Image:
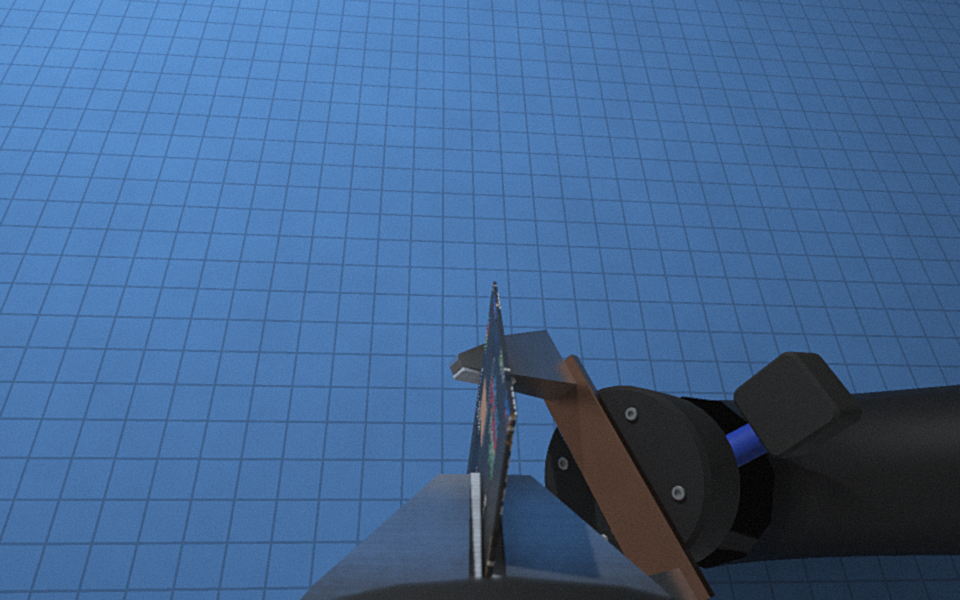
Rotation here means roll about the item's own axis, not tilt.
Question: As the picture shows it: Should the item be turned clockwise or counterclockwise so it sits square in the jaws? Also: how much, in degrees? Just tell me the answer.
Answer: 6.5° counterclockwise
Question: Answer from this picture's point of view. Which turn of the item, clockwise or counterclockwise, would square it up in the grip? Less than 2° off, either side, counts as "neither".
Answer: counterclockwise
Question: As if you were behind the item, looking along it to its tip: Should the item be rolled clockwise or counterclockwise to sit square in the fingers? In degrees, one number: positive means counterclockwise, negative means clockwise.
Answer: 6.5
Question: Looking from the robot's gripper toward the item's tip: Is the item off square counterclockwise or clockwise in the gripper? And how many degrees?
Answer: 6.5° clockwise
